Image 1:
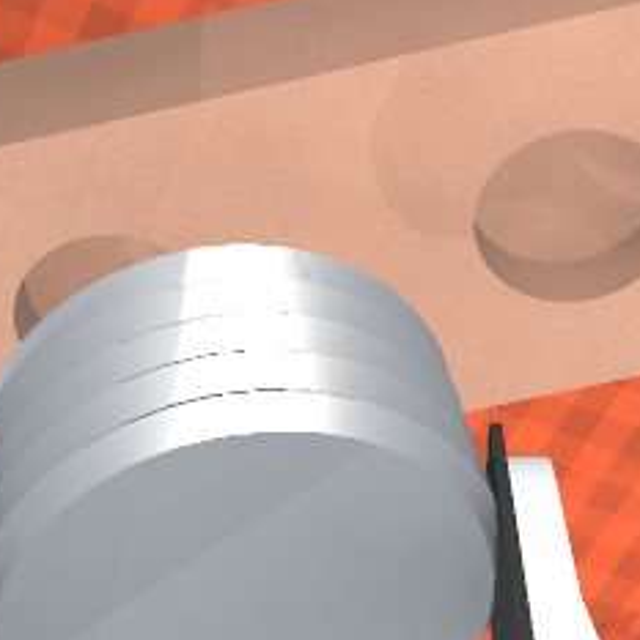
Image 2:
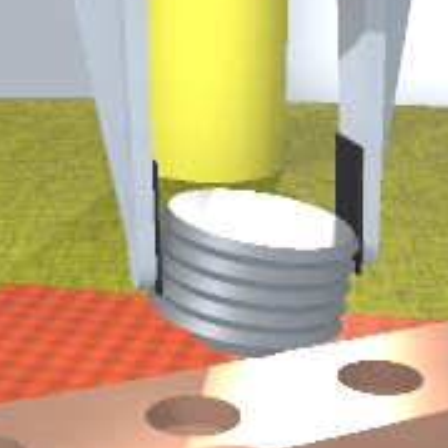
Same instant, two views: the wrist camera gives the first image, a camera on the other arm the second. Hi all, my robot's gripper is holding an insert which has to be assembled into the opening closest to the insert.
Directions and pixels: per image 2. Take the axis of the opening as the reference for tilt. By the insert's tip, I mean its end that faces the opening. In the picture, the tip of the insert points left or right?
left

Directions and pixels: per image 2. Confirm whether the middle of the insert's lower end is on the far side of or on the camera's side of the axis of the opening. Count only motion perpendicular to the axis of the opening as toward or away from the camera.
far side
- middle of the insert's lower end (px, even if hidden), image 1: (214, 385)
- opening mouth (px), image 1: (114, 318)
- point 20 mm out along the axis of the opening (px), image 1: (95, 443)
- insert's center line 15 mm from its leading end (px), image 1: (230, 496)
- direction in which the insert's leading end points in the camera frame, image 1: [-0.17, -0.45, 0.88]
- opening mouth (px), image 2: (193, 415)
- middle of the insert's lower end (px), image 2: (240, 339)
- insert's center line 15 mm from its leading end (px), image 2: (251, 277)
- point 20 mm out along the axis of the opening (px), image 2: (194, 334)
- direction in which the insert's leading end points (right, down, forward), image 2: [-0.14, 0.93, 0.33]
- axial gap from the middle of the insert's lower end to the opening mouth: 16.4 mm
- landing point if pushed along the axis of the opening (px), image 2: (238, 404)
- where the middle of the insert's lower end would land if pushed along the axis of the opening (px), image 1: (219, 286)

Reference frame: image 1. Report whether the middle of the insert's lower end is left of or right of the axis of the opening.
right

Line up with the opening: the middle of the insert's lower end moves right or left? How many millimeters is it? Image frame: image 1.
10.9 mm left
